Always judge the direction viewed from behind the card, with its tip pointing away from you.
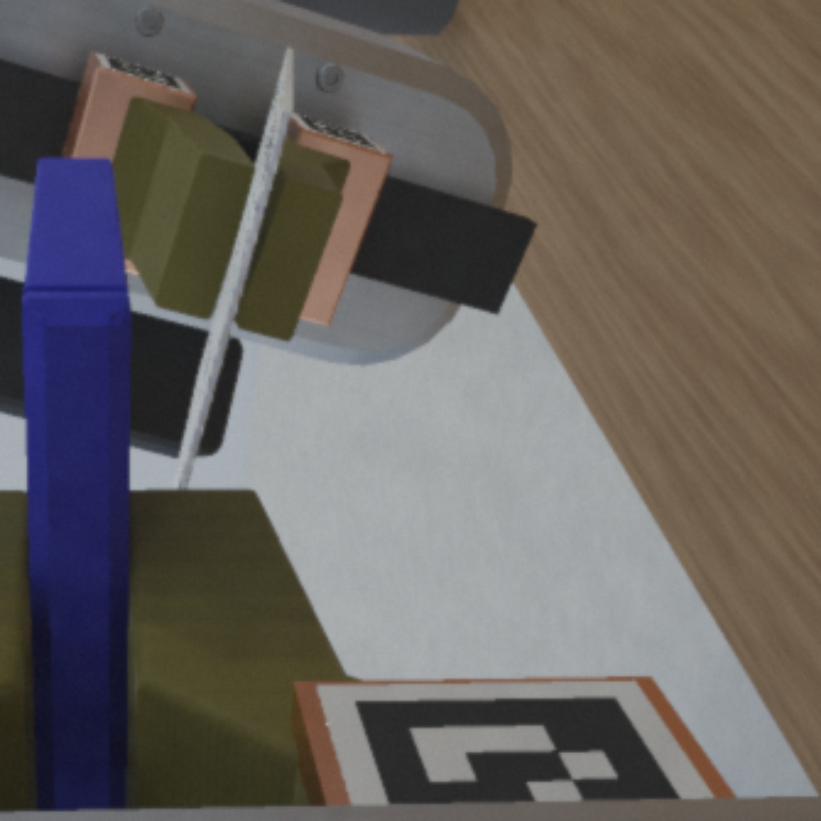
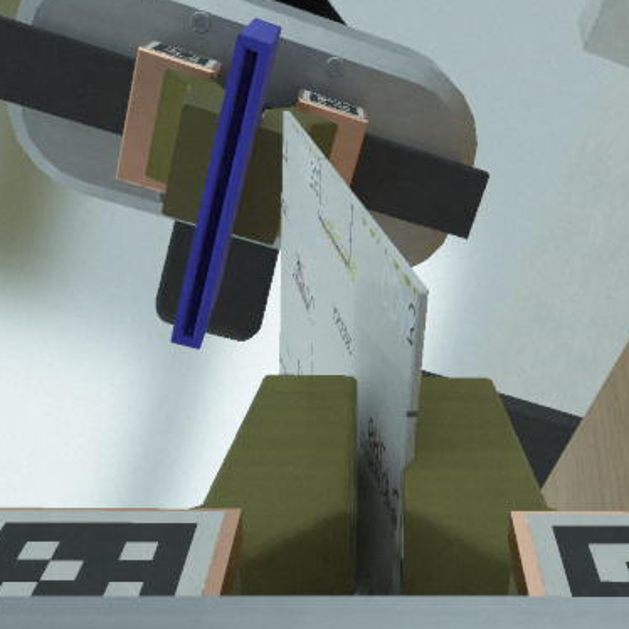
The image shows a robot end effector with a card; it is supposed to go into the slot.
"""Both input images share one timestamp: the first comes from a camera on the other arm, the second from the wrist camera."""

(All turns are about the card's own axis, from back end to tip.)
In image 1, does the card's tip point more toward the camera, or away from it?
Toward

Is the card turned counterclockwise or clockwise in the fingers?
Clockwise
